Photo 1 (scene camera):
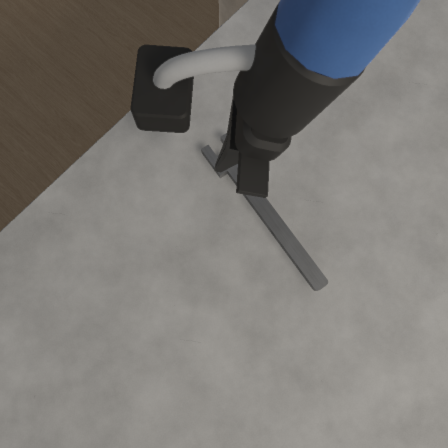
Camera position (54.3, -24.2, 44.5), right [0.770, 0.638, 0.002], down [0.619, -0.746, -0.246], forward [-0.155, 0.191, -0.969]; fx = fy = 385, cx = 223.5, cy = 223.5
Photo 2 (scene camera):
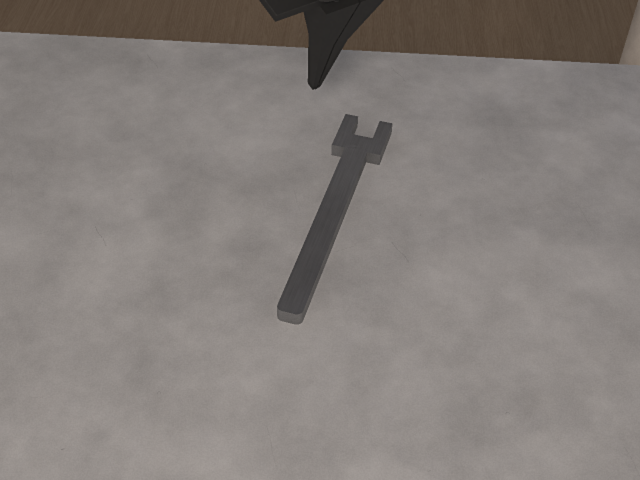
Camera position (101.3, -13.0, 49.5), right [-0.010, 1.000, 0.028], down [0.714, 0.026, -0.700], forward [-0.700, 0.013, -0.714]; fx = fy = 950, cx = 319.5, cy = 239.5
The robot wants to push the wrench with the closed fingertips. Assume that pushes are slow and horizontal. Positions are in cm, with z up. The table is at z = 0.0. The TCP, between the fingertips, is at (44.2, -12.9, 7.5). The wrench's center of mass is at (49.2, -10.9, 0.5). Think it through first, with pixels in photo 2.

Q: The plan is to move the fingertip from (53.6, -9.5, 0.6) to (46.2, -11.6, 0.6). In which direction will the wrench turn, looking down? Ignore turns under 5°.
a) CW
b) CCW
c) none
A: Center of mass: (336, 201)
Path: (356, 243) to (327, 174)
Looking along the push, its line passes 0.2 cm right of the center of mass.
That leaves almost no lever to turn it.
Answer: c
